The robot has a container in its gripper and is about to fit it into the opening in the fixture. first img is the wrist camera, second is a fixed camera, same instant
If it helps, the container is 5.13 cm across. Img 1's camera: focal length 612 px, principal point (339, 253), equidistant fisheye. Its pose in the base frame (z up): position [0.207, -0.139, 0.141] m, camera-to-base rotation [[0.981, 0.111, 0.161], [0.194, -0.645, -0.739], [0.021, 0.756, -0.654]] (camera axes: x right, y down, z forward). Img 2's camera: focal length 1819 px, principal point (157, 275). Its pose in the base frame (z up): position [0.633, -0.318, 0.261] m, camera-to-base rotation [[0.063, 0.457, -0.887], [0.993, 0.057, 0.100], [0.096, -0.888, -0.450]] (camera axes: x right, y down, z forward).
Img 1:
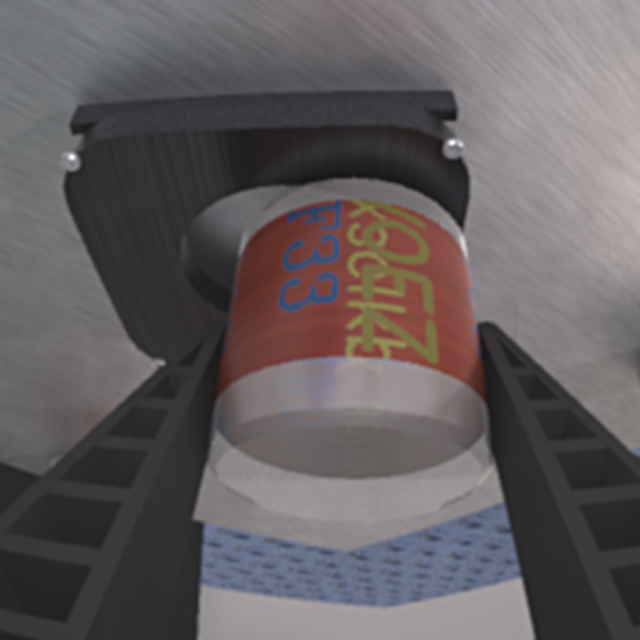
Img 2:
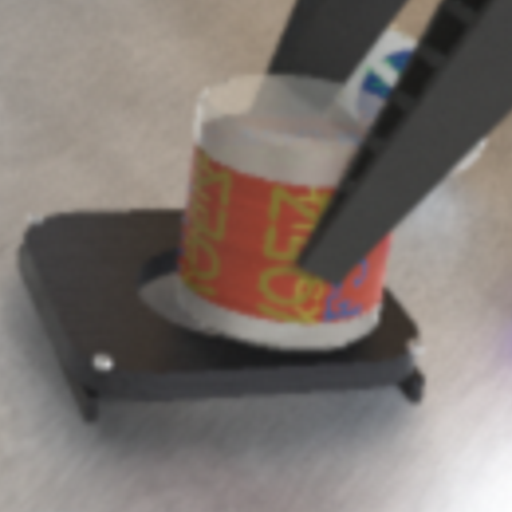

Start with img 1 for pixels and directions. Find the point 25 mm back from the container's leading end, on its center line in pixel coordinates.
(351, 350)

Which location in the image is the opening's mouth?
(290, 266)

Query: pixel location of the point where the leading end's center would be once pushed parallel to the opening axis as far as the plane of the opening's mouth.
(353, 250)

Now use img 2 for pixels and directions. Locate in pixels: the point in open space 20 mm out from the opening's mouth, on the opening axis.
(245, 219)

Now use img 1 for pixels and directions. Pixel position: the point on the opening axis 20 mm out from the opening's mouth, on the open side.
(287, 337)

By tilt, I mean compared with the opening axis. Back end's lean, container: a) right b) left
b

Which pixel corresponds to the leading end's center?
(353, 258)

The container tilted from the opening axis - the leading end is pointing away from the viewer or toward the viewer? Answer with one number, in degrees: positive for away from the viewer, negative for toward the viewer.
1

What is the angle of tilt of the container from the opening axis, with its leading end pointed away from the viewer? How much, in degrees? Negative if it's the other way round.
1

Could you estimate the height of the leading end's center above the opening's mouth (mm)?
2

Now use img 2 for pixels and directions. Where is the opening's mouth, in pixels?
(235, 289)

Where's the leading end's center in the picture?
(275, 308)

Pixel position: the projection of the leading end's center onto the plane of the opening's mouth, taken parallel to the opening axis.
(274, 316)

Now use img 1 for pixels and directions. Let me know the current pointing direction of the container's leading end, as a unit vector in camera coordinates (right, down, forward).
[0.03, -0.74, 0.67]

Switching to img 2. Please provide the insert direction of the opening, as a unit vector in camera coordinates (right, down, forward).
[-0.10, 0.89, 0.45]

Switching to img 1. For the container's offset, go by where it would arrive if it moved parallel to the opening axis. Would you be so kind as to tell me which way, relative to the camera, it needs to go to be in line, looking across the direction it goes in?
Away from the camera

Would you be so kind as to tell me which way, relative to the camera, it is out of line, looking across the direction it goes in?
Toward the camera
